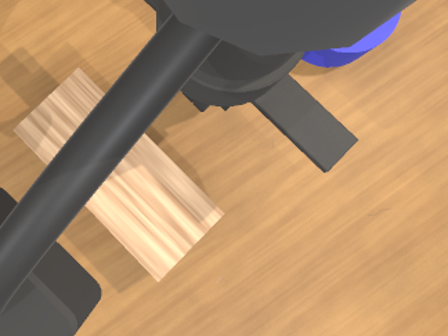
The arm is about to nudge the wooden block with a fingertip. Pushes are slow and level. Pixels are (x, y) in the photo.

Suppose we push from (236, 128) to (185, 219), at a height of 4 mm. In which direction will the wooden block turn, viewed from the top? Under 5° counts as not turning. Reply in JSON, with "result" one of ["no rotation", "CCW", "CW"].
{"result": "CW"}
